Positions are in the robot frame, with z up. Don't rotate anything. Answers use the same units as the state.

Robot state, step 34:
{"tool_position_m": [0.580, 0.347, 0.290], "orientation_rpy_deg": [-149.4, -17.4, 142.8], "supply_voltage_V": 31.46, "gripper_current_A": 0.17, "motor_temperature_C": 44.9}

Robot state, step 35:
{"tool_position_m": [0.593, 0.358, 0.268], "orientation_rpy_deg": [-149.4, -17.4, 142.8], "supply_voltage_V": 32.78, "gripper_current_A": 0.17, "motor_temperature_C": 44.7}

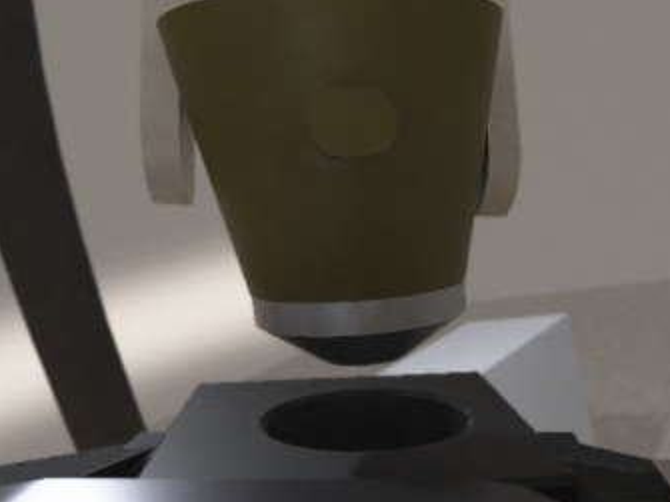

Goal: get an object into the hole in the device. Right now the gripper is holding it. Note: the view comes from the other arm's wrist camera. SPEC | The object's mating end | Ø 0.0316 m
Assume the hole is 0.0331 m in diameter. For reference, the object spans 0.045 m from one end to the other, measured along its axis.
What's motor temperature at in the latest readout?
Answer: 44.7 C
